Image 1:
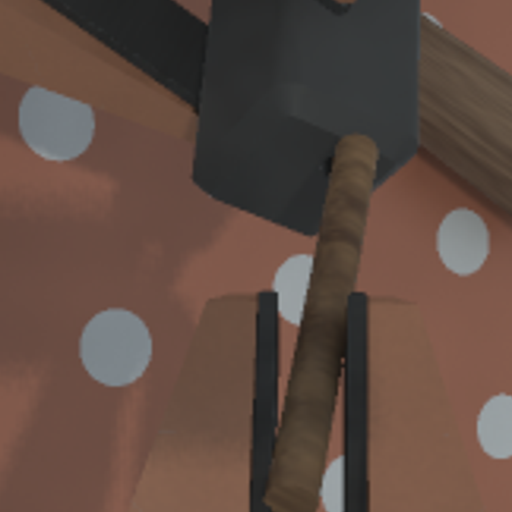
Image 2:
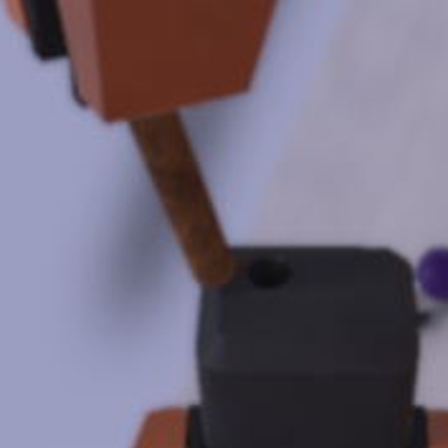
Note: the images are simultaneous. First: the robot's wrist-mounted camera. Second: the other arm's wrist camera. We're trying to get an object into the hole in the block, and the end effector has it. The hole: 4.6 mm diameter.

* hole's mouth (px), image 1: (342, 170)
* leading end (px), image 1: (356, 151)
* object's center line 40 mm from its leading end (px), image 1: (302, 440)
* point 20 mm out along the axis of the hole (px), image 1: (335, 331)
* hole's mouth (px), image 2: (267, 271)
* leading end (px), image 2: (213, 269)
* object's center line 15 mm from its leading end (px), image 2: (170, 160)
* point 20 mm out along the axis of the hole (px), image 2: (262, 86)
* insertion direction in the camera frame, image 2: [-0.01, 0.62, 0.78]
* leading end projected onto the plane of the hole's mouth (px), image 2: (214, 281)
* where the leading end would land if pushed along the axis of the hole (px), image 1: (357, 139)
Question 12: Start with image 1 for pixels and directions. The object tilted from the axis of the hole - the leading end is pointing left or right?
right
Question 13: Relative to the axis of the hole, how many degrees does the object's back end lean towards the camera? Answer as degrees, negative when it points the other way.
15
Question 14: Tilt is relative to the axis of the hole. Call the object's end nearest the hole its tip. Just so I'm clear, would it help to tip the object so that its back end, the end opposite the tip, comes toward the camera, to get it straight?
No
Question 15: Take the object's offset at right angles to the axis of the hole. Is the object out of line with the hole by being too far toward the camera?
Yes
